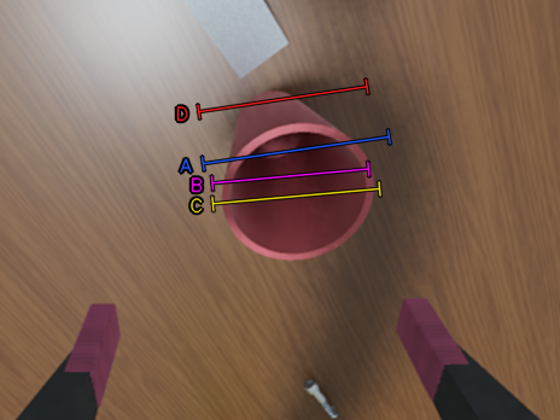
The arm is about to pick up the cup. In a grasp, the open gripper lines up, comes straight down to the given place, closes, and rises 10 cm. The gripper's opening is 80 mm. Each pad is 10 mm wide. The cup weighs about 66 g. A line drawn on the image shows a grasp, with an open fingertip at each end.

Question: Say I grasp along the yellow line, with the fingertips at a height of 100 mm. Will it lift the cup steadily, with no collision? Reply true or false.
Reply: true
